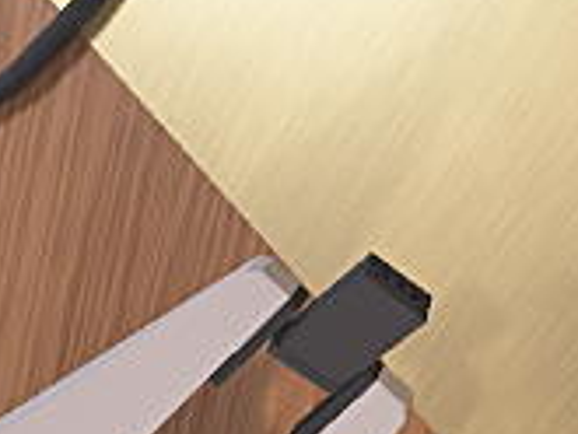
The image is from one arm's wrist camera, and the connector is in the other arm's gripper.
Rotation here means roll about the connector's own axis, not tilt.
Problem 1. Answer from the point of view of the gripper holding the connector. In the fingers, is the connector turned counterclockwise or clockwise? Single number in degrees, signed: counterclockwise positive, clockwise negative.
-13
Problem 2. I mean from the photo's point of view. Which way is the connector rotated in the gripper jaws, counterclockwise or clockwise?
counterclockwise
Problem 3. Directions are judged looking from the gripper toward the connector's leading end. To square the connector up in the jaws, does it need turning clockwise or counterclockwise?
counterclockwise
